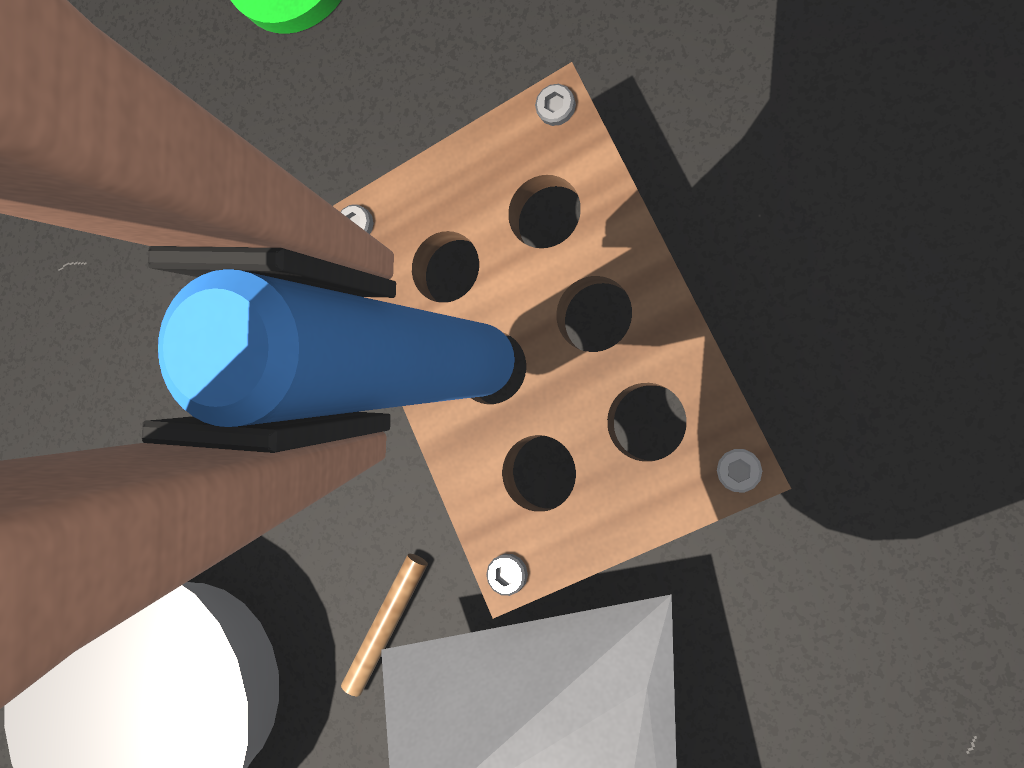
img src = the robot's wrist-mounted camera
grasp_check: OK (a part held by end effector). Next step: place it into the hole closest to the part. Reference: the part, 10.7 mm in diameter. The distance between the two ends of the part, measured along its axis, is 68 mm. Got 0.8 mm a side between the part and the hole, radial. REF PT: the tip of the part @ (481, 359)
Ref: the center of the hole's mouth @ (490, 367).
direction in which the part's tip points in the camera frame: [0.23, -0.01, 0.97]
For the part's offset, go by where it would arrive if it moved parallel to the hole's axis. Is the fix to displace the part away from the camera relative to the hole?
Yes
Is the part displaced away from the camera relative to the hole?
No
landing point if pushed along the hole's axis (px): (509, 368)
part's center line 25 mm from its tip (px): (426, 357)
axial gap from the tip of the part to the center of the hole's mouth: 15 mm
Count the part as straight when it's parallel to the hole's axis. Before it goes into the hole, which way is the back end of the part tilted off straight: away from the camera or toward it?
The back end is tilted 4.7° toward the camera.
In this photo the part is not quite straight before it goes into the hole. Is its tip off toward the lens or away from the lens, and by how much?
Away from the lens, 4.7°
